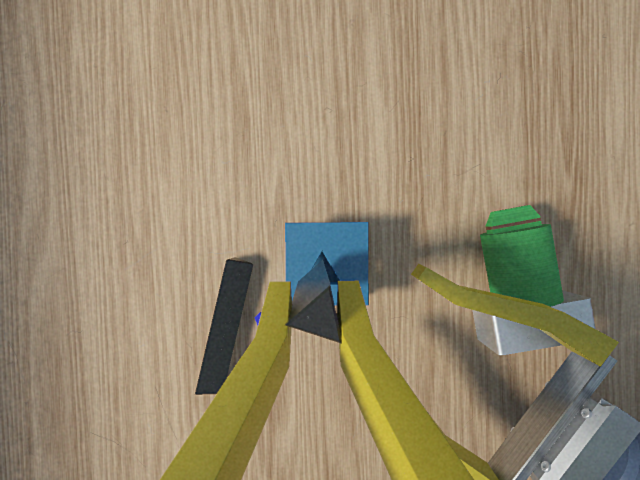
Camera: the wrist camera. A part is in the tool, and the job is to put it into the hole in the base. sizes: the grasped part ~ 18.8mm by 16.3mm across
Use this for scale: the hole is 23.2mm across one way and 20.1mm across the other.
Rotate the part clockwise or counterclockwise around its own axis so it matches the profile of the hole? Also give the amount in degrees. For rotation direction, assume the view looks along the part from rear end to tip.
19° counterclockwise

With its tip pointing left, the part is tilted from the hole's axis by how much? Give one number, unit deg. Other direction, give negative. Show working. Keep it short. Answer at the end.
Tip at [316, 277]
50 mm back along its center line: [317, 293]
If it were straight, that would be at [311, 292]
The difference has a component of 6.6 px right
At about 2.32 px/mm, that's 6.6 / 2.32 = 2.8 mm
Its rear end leans asin(2.8 / 50) = 3° that way, so its tip points left
Answer: 3

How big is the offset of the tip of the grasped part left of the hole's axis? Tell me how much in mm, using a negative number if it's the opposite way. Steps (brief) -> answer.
Tip at [316, 277], hole at [322, 273]
Gap along the axis ≈ 10.2 mm
Pushed straight in, it lands at [317, 274]
Its miss has a component of 4.9 px left
Scale that way ≈ 1.66 px/mm
Offset = 4.9 / 1.66 = 3.0 mm
Answer: 3.0
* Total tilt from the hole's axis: 3°
